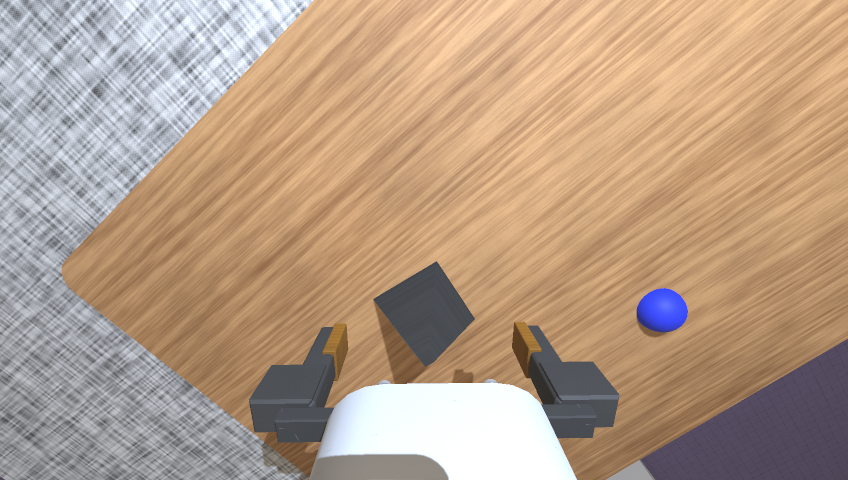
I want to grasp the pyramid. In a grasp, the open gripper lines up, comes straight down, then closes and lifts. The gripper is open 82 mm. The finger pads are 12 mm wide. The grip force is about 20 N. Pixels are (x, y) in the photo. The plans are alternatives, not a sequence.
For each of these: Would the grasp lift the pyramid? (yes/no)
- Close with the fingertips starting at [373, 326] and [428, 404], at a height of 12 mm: no
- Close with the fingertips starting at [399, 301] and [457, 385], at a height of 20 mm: yes
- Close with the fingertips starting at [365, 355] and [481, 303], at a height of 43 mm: yes
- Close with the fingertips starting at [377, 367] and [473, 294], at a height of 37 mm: yes
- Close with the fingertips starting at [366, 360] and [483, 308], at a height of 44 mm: yes
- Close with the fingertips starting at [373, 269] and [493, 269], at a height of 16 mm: no
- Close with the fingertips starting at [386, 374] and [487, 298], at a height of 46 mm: yes
